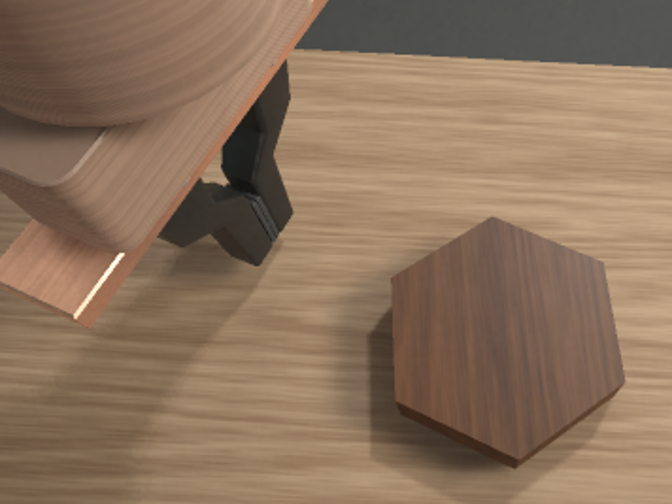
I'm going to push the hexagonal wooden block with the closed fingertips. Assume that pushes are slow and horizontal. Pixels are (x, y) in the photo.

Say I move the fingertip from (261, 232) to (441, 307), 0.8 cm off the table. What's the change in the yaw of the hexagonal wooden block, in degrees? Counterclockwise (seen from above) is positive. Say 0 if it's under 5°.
0

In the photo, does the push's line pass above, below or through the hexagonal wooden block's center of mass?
Through it

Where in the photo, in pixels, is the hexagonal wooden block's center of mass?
(503, 337)

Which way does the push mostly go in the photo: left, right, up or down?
right
